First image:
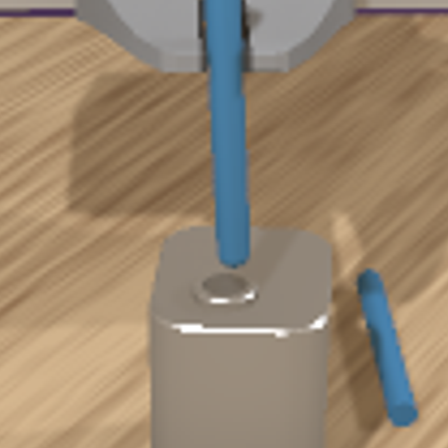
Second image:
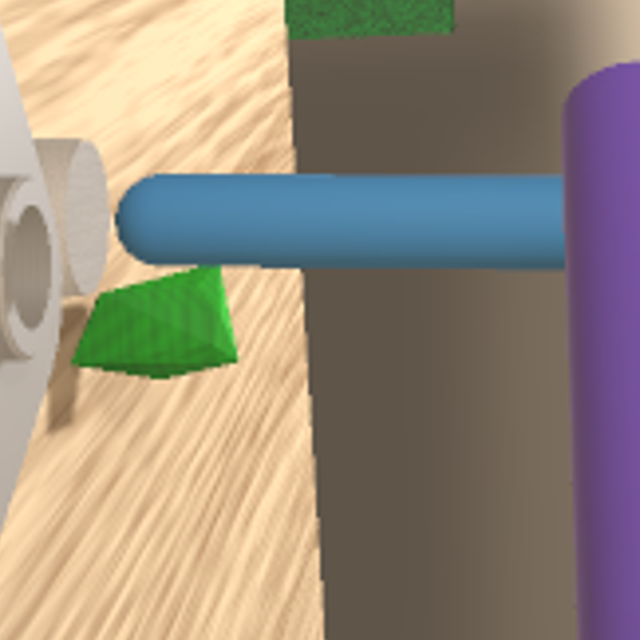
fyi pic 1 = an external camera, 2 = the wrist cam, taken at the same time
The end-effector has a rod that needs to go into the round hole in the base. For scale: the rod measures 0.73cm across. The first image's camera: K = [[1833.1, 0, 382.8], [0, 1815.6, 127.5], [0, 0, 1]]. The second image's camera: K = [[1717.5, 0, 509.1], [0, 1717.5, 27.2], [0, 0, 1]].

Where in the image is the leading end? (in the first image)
(234, 265)

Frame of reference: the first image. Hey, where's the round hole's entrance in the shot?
(225, 284)

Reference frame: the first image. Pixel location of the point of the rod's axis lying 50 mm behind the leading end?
(225, 55)

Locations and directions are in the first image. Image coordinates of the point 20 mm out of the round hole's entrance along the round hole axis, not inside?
(225, 205)

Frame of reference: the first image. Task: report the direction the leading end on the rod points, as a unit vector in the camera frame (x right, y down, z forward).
[0.00, 0.90, 0.43]

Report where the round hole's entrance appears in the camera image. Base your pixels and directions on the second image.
(32, 267)

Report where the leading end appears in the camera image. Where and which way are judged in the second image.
(117, 219)

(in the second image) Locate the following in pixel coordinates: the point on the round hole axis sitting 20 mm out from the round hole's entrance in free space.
(285, 257)

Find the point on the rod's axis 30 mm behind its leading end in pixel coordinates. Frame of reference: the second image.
(498, 222)

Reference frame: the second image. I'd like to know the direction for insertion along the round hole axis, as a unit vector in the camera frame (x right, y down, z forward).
[-1.00, 0.04, 0.04]

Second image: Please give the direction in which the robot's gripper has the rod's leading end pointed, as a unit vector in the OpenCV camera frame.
[-1.00, -0.01, 0.02]

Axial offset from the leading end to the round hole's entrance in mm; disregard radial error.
7 mm

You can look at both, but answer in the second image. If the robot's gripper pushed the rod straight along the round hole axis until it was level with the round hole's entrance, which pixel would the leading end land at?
(34, 222)

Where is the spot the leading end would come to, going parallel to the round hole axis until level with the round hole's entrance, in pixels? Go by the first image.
(234, 291)

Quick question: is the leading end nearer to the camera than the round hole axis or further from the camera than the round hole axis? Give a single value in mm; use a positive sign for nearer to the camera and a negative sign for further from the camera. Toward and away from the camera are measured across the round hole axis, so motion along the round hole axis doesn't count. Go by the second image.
-1

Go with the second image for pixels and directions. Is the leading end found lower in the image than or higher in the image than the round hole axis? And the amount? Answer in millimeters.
higher, 3 mm
